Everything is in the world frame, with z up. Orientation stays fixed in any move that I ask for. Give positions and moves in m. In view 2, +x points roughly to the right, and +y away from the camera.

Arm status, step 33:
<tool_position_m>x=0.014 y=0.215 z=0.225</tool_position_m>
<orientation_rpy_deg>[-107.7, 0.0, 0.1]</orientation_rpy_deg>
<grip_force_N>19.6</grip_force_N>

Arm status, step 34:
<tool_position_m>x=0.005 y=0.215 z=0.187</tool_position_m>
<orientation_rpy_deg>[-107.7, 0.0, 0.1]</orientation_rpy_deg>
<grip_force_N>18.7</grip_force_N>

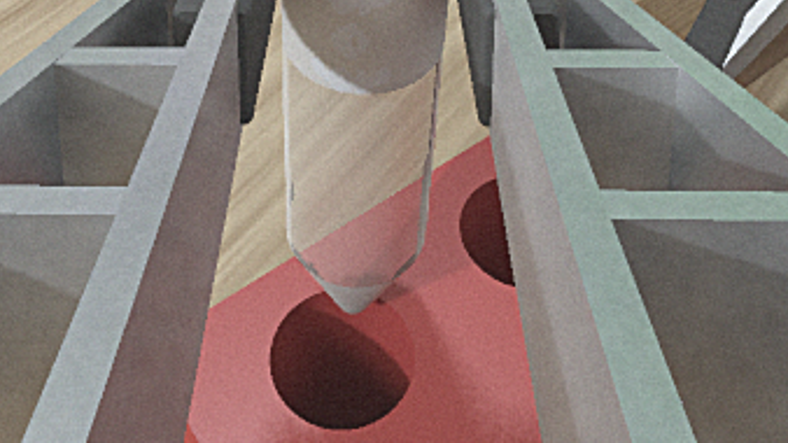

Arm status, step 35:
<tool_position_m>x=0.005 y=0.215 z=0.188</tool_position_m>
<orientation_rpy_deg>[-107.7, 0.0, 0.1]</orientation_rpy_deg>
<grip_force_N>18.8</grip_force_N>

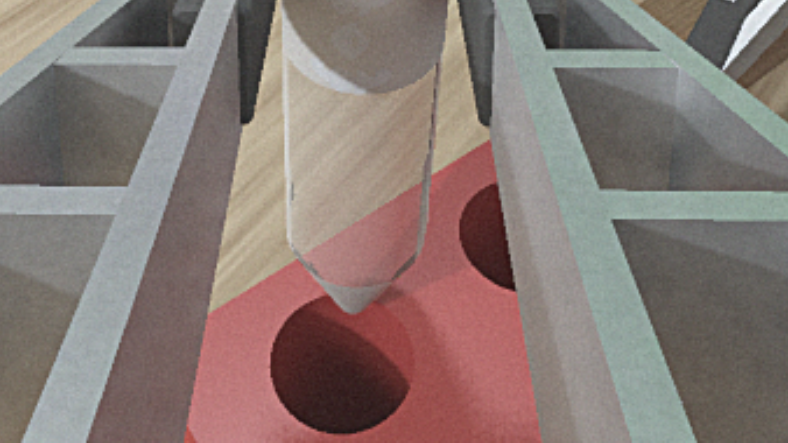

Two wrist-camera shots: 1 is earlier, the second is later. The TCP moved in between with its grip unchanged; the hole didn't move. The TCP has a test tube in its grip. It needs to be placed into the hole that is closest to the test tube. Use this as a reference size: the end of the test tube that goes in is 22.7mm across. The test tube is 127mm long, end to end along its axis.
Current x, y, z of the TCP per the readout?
x=0.005 y=0.215 z=0.188

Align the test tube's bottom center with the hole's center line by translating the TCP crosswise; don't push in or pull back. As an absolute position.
x=0.003 y=0.206 z=0.188

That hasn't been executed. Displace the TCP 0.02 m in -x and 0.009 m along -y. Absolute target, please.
x=-0.015 y=0.206 z=0.188
